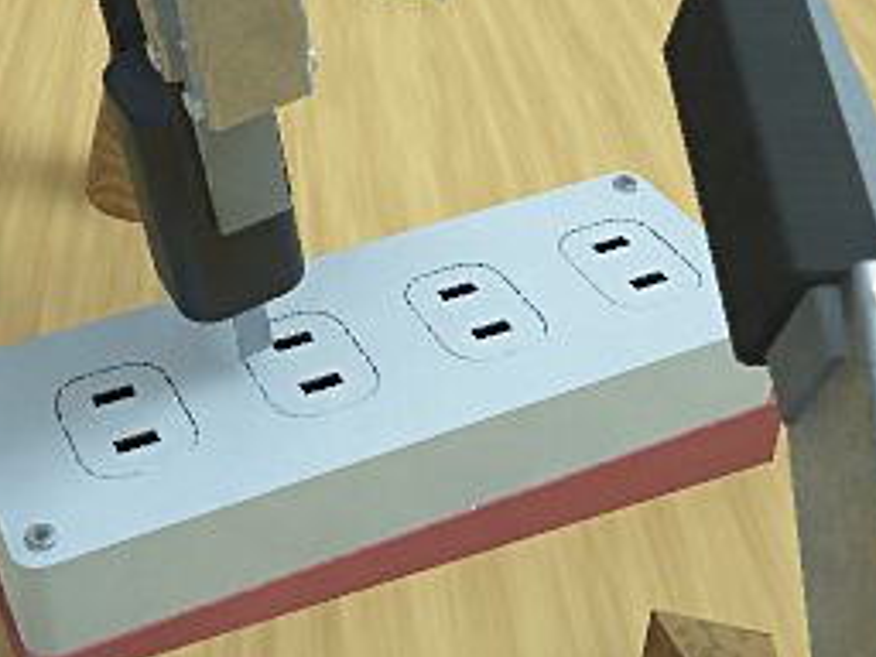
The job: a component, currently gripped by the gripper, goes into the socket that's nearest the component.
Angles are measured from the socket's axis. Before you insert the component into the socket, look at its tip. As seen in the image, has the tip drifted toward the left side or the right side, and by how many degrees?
The right side, 9 degrees
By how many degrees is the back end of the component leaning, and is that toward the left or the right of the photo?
9°, toward the left.
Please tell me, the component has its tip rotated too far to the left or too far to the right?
Too far to the right.
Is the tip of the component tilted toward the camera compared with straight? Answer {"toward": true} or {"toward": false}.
{"toward": false}
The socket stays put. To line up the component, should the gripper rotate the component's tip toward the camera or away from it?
Rotate the tip 4° toward the camera.
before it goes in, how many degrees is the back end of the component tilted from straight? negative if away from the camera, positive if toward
+4°
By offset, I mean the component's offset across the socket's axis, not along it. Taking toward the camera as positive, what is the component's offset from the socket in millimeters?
-4 mm
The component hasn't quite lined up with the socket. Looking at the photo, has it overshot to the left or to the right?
It has overshot to the left.
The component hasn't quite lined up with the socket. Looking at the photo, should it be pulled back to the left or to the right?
It should be pulled back to the right.
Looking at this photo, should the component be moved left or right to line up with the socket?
It should be moved right.
